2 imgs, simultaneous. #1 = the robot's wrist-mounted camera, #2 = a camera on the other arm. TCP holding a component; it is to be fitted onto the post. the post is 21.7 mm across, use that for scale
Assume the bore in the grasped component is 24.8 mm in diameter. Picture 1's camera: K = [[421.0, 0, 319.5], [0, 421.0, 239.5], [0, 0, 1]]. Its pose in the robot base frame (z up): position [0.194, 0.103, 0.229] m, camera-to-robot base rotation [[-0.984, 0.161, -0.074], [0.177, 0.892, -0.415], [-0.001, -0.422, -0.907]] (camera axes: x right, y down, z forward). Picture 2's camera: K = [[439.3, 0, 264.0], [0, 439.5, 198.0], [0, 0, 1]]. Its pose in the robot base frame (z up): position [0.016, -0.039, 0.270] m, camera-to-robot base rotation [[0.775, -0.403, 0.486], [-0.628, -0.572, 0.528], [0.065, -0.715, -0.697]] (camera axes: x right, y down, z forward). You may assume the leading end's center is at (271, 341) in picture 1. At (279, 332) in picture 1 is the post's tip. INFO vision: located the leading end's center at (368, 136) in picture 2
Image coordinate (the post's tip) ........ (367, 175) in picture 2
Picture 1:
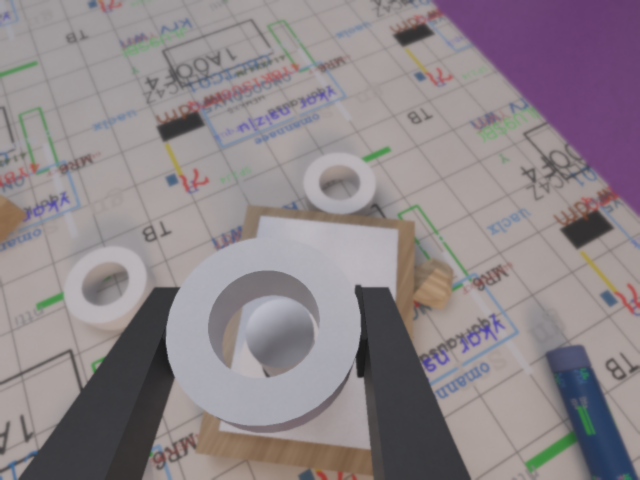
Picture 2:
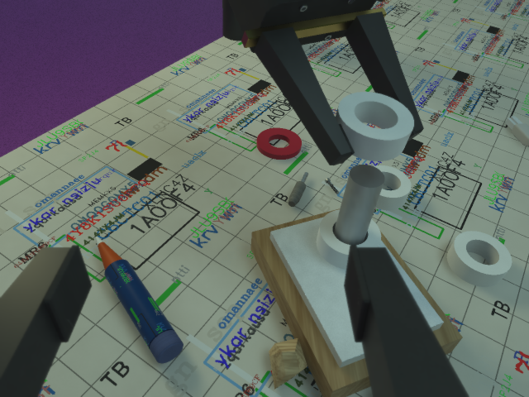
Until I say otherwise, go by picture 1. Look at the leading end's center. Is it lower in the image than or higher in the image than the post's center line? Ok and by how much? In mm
lower, 7.7 mm
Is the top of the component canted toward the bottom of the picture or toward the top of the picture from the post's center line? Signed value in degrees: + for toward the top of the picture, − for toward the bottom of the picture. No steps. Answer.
5
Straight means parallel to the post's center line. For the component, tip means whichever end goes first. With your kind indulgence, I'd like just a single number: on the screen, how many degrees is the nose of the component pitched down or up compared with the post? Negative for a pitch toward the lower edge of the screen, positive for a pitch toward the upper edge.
-5°
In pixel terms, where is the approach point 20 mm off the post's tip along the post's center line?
(273, 315)
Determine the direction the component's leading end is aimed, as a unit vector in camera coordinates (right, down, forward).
[0.00, 0.49, 0.87]
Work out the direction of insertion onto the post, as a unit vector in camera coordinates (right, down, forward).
[0.00, 0.42, 0.91]
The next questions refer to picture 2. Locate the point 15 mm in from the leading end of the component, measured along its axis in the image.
(375, 115)
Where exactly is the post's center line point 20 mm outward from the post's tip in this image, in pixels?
(375, 149)
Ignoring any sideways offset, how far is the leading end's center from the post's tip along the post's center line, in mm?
24.7 mm
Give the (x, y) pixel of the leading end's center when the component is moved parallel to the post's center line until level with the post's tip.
(359, 168)
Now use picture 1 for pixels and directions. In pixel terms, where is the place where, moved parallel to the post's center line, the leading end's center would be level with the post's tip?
(279, 357)
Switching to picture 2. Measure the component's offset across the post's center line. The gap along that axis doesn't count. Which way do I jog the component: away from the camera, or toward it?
toward
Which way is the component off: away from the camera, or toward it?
away
